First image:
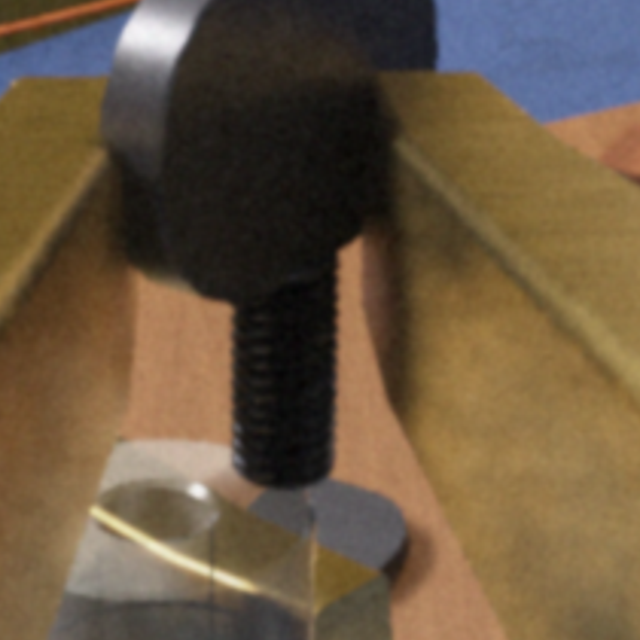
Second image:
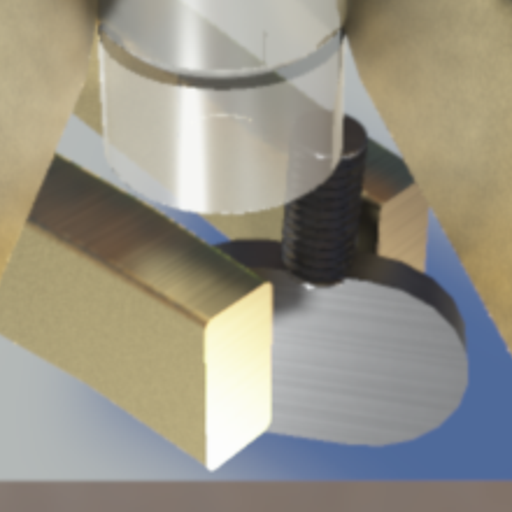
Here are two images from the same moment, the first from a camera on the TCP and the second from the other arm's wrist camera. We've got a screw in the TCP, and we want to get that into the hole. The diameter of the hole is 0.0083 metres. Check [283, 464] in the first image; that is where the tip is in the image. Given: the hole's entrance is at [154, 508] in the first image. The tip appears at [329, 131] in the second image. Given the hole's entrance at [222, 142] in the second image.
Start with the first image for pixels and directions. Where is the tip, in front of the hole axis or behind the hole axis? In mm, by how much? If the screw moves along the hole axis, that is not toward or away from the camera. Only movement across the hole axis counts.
behind, 5.5 mm
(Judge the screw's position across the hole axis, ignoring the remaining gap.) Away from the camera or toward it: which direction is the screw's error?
Away from the camera.
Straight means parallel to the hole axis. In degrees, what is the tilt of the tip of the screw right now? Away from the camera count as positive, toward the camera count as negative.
+4°
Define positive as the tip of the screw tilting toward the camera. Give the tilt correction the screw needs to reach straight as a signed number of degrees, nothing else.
4
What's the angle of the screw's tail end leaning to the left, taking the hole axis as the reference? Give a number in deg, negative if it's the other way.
0
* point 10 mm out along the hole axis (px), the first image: [150, 379]
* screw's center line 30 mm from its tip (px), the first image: [286, 80]
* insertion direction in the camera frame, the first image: [0.01, 0.96, 0.27]
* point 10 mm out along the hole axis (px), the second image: [223, 226]
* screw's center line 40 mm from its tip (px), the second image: [302, 418]
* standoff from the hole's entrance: 0.6 mm
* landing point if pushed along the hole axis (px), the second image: [329, 126]
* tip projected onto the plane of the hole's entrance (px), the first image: [283, 471]
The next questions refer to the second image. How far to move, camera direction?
3.2 mm toward the camera.
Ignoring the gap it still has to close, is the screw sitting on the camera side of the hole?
No
